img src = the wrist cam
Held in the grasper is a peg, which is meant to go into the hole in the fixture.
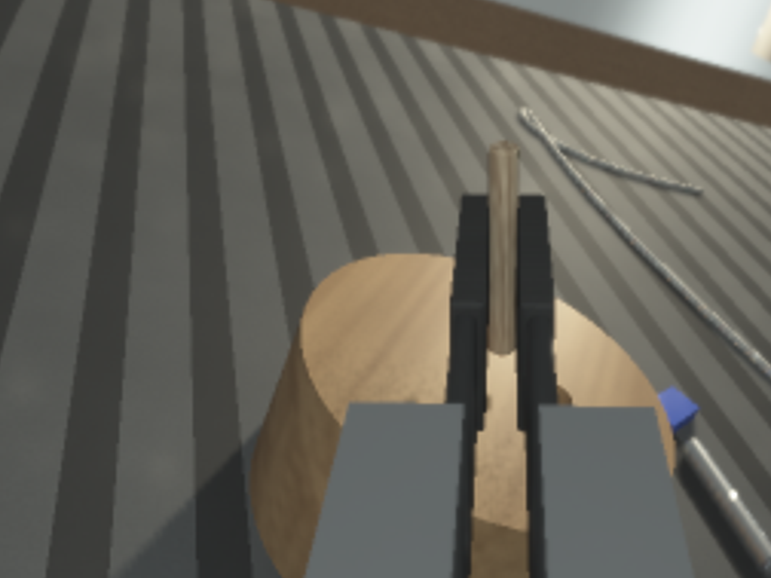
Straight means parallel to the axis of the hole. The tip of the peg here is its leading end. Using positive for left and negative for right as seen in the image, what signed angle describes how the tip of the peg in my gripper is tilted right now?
-18.9°
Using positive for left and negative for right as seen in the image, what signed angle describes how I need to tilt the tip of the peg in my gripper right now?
18.9°
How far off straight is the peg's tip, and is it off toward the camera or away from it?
8.1°, away from the camera
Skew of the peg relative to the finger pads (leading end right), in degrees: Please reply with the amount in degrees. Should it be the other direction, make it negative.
0.0
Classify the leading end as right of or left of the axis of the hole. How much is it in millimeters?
left, 12 mm
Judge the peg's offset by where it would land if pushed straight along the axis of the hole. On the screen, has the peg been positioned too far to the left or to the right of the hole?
It has been positioned too far to the left.
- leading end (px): (501, 348)
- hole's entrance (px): (554, 395)
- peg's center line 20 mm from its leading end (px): (503, 252)
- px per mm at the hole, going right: 5.6
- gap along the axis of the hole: 4 mm
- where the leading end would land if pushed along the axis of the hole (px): (494, 365)
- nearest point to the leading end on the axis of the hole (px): (562, 378)
